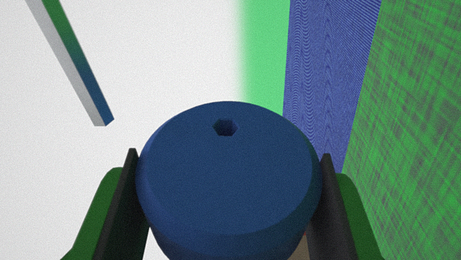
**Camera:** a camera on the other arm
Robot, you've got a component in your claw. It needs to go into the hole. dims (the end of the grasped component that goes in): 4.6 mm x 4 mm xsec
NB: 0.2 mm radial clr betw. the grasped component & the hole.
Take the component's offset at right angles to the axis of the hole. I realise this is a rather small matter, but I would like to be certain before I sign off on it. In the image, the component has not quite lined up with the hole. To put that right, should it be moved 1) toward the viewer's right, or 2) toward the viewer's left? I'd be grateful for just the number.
1
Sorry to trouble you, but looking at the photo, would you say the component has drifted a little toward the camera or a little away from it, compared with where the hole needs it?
away
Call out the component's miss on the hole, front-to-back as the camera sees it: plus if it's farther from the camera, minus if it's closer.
+8.3 mm
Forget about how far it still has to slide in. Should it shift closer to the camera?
Yes
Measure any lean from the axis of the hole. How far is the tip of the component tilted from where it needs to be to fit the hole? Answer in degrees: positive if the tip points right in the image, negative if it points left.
+3.4°
